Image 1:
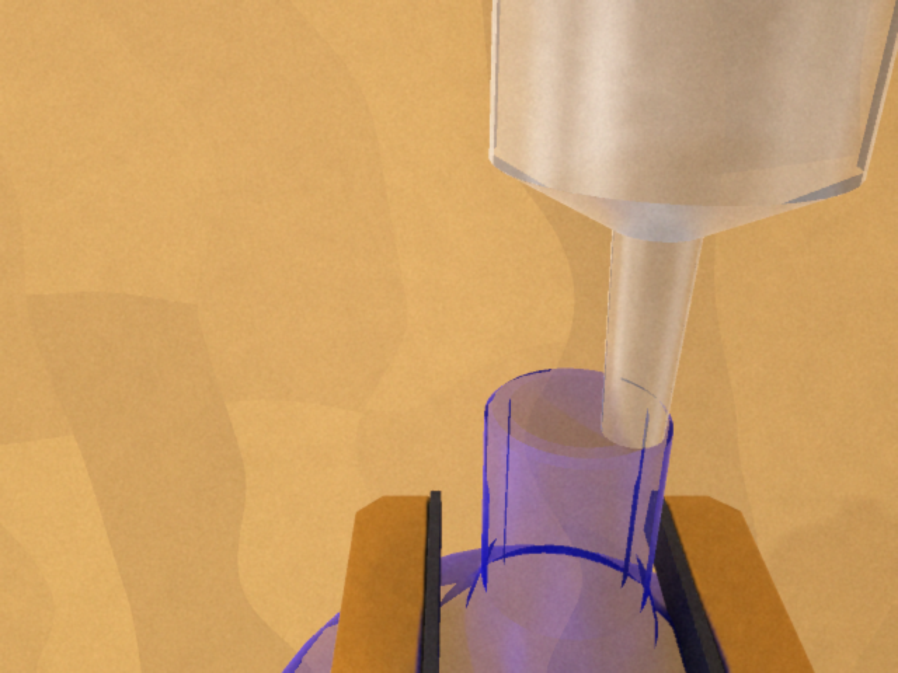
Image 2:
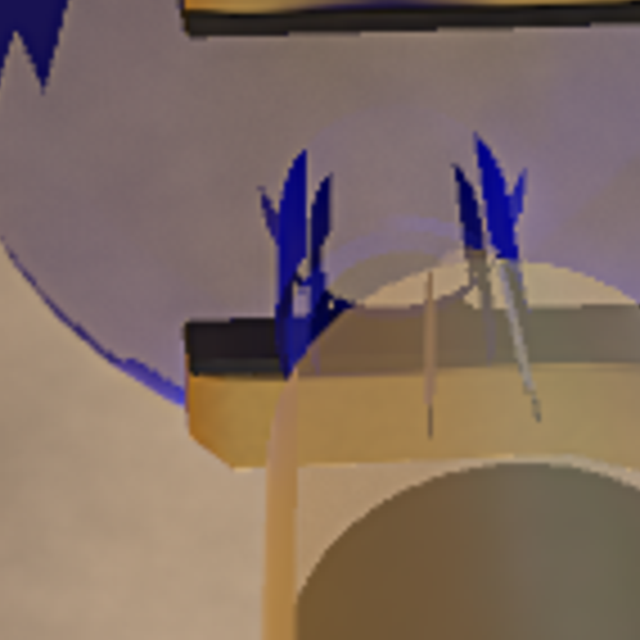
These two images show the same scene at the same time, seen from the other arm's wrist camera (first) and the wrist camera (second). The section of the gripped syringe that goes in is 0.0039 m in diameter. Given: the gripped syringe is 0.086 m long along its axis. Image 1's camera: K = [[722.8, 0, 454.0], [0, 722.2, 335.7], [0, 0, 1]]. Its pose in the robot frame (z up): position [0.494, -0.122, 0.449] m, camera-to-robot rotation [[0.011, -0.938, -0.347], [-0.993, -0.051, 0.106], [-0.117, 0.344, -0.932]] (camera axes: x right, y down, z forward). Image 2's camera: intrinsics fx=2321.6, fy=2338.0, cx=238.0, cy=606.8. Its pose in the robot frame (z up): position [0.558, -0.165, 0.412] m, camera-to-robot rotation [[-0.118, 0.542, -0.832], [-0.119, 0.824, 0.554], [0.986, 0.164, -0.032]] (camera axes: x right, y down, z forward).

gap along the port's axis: 0 mm
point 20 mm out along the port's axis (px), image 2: (421, 631)

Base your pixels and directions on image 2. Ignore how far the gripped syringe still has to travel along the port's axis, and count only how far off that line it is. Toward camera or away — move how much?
2 mm away from the camera.

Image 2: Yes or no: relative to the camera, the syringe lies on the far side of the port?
No
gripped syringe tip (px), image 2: (467, 285)
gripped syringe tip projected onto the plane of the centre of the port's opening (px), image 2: (467, 284)
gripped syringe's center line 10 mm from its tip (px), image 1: (656, 236)
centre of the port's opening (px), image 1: (577, 408)
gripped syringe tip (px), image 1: (632, 430)

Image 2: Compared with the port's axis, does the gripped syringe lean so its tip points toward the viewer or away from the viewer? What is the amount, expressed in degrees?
0°
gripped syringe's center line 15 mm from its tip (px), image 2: (491, 489)
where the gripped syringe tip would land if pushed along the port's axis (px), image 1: (632, 433)
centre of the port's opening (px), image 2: (402, 338)
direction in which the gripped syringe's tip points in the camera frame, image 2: [0.03, -0.55, 0.83]
